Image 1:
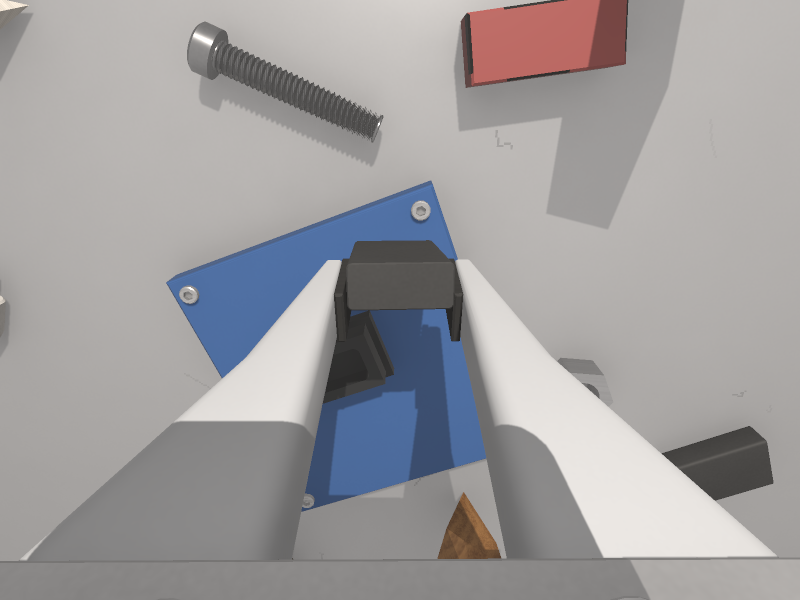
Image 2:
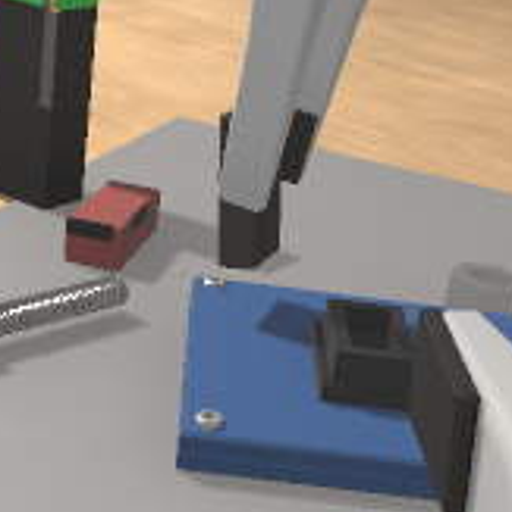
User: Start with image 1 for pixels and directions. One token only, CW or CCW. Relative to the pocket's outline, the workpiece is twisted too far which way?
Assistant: CW
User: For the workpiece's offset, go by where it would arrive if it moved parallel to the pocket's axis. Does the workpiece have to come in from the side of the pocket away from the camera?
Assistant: No
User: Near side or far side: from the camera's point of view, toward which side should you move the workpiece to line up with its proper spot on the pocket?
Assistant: Far side
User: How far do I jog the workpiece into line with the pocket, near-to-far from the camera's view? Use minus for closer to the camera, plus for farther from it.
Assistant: +39.2 mm
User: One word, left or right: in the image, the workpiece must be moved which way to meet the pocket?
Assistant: left
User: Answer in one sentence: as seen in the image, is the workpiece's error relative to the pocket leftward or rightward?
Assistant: Its error is rightward.
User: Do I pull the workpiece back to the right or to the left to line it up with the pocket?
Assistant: left
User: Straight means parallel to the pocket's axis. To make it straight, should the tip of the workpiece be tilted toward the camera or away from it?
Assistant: The tip should be tilted 8° toward the camera.
